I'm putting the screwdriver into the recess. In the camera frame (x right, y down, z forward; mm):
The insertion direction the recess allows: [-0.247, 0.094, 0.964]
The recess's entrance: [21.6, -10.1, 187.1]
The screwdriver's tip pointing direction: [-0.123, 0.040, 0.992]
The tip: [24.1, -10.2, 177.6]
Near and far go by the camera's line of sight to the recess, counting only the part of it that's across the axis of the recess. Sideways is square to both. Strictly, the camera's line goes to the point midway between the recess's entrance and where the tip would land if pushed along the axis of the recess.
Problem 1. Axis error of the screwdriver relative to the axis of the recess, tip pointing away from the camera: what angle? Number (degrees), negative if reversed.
+8

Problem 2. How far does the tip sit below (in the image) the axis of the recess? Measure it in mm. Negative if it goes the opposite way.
+1

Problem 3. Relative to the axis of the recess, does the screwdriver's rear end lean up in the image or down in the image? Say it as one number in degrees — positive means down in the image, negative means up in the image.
0
